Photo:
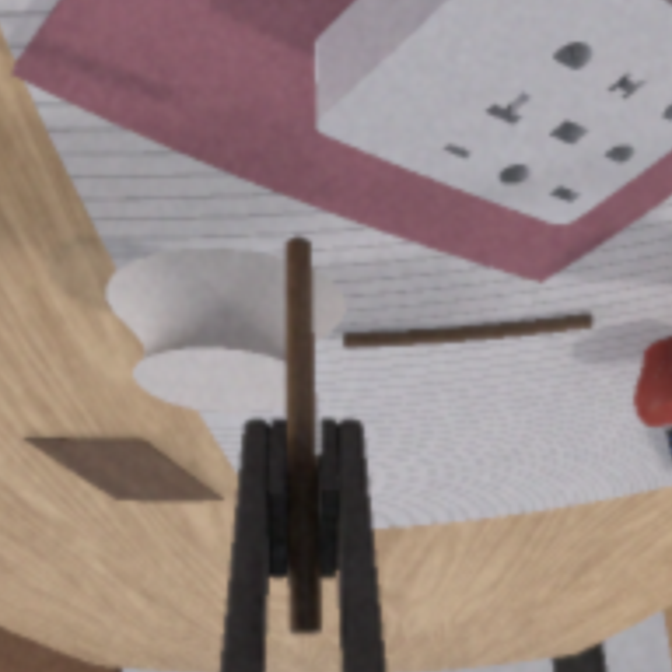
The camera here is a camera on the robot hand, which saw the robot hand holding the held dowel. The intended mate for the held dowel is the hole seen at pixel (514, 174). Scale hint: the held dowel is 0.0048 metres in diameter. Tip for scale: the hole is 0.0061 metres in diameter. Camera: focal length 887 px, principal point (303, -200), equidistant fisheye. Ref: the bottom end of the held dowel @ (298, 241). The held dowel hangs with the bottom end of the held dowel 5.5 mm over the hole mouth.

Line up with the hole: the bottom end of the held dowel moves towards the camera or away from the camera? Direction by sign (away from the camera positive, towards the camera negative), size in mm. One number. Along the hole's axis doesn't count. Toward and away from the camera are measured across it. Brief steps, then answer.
Tip at (298, 241), hole at (514, 174)
Gap along the axis ≈ 5.5 mm
Pushed straight in, it lands at (298, 217)
Its miss has a component of 19.1 px away from the camera
Scale that way ≈ 3.03 px/mm
Offset = 19.1 / 3.03 = 6.3 mm
Answer: -6.3
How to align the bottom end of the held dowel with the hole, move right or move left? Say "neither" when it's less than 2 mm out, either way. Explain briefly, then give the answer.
Tip at (298, 241), hole at (514, 174)
Gap along the axis ≈ 5.5 mm
Pushed straight in, it lands at (298, 217)
Its miss has a component of 220.5 px left
Scale that way ≈ 5.53 px/mm
Offset = 220.5 / 5.53 = 39.9 mm
Answer: right
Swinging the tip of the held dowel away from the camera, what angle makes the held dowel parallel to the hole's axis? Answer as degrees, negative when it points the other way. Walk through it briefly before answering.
If it were straight, the held dowel would be seen about 58° from end-on
It's seen about 60° from end-on
Its rear end leans 60 - 58 = 2° away from the camera, so its tip points towards the camera
Answer: 2
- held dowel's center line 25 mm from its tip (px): (300, 365)
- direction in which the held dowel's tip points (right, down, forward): [-0.02, -0.52, 0.85]
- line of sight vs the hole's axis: 55°
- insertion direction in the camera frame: [0.00, -0.49, 0.87]
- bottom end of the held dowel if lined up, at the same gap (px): (519, 198)
